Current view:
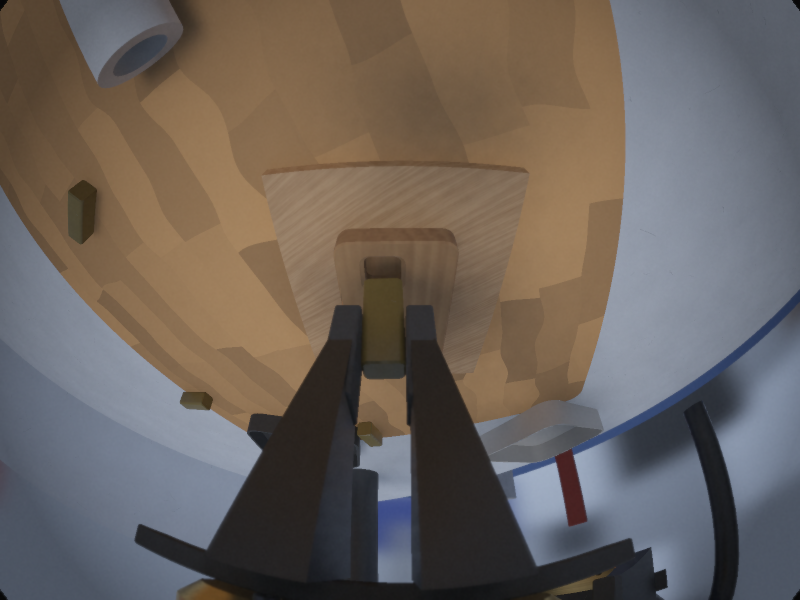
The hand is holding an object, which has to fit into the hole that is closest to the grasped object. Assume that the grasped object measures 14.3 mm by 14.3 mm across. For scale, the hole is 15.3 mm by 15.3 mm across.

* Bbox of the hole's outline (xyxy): [362, 259, 401, 288]
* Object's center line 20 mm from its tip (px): (383, 334)
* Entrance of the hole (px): (382, 274)

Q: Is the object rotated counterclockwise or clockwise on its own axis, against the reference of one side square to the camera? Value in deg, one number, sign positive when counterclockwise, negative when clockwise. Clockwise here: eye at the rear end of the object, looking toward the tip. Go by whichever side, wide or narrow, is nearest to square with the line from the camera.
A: 2.0
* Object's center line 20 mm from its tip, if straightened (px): (382, 329)
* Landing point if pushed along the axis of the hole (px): (384, 273)
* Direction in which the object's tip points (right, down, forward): [-0.04, -0.81, 0.59]

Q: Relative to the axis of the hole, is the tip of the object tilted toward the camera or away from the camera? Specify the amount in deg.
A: 9.1 degrees toward

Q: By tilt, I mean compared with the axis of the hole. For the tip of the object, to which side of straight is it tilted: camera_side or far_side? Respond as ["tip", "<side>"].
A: ["tip", "camera_side"]

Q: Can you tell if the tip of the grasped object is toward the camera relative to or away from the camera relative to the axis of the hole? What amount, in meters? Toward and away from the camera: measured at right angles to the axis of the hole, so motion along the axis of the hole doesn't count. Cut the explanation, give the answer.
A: 0.0006 m toward

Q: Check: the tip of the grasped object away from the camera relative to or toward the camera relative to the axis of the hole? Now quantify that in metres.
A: 0.0006 m toward
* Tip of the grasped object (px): (383, 289)
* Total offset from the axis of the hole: 0.0008 m
